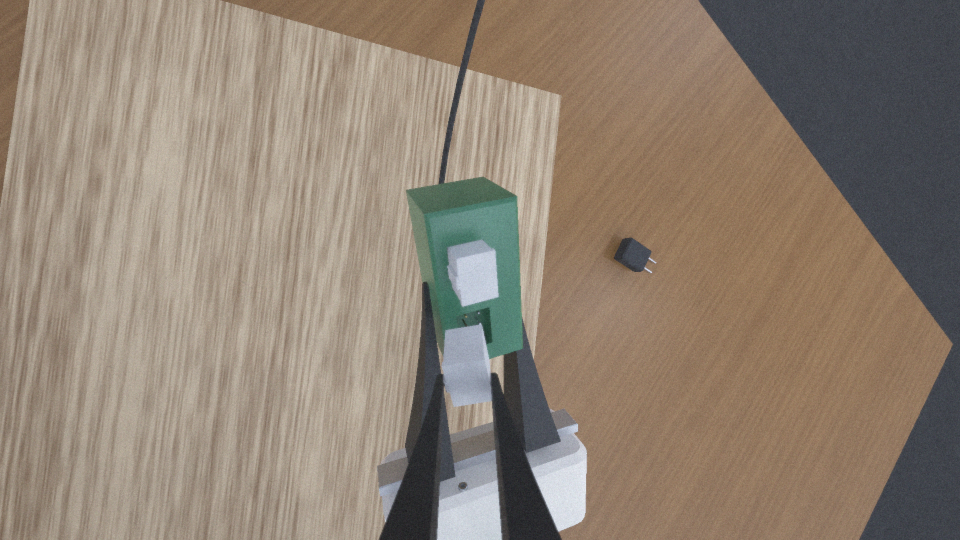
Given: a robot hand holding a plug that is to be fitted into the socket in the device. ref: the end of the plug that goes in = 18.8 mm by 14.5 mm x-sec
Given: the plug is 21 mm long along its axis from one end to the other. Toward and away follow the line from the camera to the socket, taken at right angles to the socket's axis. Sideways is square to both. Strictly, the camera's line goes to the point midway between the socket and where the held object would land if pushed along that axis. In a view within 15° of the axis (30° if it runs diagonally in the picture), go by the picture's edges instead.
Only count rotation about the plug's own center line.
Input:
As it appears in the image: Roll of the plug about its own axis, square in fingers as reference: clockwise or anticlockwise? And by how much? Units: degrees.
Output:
10° anticlockwise
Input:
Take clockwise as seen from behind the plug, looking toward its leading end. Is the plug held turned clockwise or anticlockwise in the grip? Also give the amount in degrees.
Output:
10° anticlockwise
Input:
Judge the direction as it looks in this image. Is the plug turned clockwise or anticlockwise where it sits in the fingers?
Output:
Anticlockwise
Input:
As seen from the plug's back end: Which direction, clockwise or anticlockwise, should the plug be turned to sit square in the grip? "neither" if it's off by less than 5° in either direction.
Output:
Clockwise
